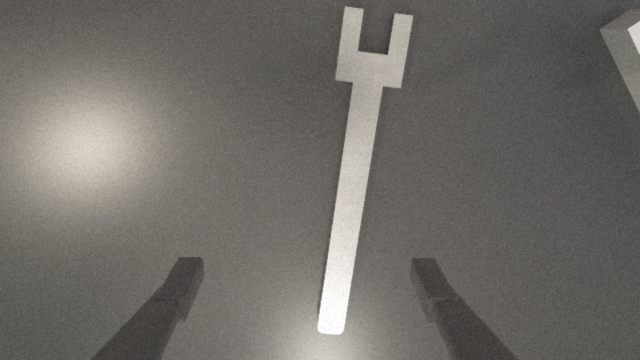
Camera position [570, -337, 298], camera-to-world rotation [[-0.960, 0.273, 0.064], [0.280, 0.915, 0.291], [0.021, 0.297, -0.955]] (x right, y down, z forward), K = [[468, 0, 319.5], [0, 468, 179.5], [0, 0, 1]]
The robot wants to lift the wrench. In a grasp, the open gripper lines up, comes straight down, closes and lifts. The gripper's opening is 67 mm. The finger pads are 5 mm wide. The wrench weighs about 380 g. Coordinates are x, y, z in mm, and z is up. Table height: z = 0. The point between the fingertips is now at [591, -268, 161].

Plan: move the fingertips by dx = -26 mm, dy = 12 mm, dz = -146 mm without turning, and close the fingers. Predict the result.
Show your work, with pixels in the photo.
Open fingertips: [300, 161] and [406, 162]
Their height above the table: 14 mm
Way in: clear.
Between the pads: nothing. They close 4 mm short of it.
Answer: The fingers miss it, and close on air.

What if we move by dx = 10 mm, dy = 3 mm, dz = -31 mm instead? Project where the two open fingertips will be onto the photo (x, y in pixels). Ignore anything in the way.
[198, 244] and [370, 245]

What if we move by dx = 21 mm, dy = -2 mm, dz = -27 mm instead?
[165, 243] and [341, 244]

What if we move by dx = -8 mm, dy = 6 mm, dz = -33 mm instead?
[246, 237] and [416, 238]

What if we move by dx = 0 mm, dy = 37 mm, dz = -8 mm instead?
[244, 346] and [428, 346]

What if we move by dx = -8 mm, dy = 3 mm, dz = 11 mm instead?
[222, 287] and [444, 288]

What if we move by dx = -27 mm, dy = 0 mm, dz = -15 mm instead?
[284, 227] and [474, 228]
